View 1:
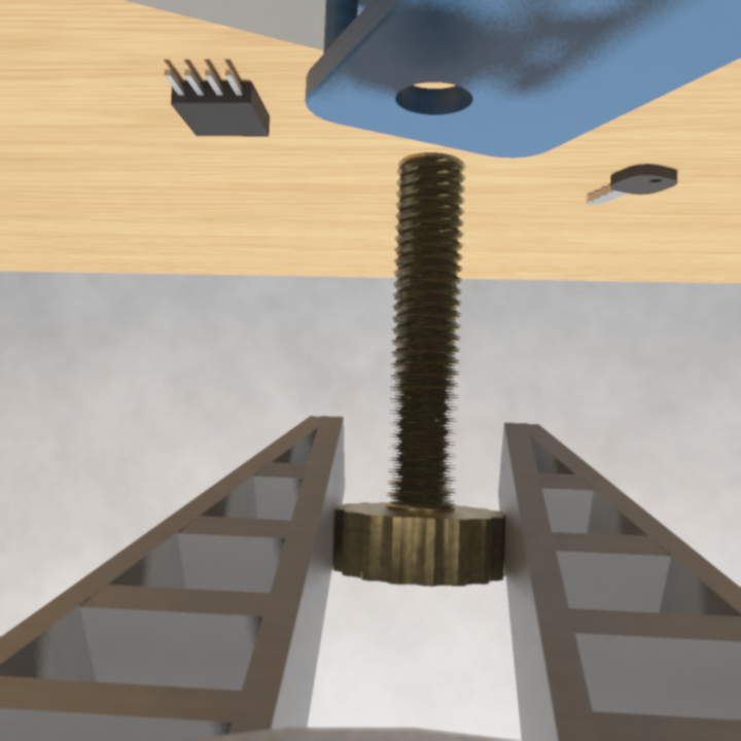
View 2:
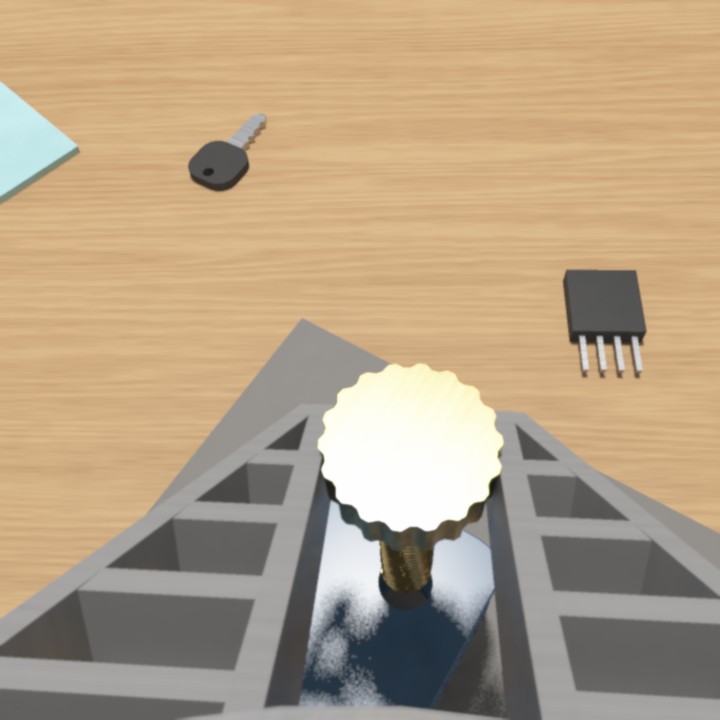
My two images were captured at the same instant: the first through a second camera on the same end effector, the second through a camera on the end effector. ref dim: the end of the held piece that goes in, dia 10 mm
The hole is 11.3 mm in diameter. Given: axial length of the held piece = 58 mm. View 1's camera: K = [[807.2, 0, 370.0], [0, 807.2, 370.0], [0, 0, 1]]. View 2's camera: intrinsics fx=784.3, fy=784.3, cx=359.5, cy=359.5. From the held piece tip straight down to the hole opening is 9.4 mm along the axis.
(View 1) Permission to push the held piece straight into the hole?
Yes. It's lined up and straight, so guide it straight in.
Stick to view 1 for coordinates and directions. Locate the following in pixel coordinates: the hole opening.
(434, 99)
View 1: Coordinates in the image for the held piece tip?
(431, 163)
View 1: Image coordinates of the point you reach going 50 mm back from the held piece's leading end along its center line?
(420, 515)
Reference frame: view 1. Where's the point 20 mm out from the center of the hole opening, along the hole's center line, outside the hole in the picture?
(429, 235)
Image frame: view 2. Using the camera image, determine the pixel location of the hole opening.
(405, 582)
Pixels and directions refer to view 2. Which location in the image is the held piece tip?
(406, 568)
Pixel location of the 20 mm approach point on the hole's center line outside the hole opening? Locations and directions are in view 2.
(406, 552)
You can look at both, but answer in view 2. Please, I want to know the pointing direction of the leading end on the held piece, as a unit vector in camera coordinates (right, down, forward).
[0.04, 0.51, 0.86]
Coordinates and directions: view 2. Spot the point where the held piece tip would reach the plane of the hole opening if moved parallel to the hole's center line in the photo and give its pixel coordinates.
(405, 581)
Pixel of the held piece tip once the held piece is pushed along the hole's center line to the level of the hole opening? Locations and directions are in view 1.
(433, 100)
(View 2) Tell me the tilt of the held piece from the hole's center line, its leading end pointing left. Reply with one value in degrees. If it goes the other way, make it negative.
0
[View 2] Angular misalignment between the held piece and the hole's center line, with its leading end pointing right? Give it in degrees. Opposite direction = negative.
0
